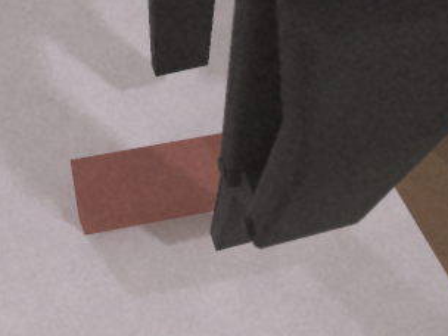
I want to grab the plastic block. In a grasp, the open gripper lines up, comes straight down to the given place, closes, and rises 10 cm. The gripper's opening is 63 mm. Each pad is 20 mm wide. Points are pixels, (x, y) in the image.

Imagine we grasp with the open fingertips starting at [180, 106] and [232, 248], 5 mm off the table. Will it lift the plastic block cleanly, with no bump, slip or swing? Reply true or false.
true
